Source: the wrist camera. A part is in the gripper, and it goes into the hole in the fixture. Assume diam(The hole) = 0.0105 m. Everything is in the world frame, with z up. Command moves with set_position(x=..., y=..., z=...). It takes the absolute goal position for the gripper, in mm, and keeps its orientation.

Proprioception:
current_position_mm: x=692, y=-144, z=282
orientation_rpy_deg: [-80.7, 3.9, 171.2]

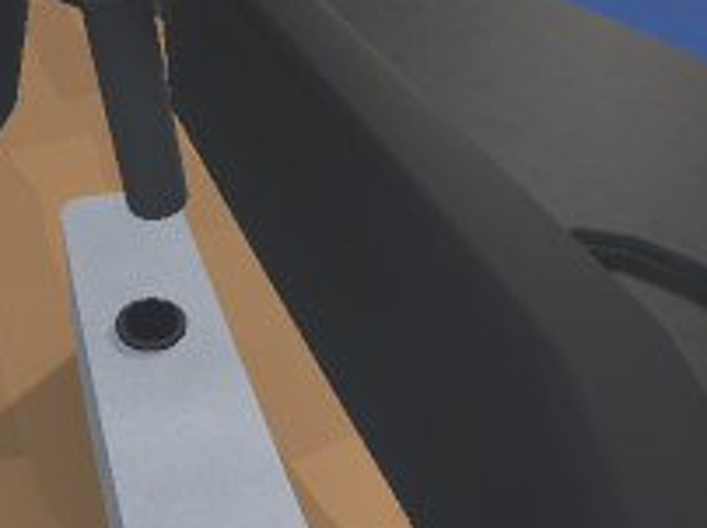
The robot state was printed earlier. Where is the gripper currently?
x=692, y=-144, z=282
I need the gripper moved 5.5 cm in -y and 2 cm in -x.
set_position(x=672, y=-199, z=282)
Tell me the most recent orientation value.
[-80.7, 3.9, 171.2]
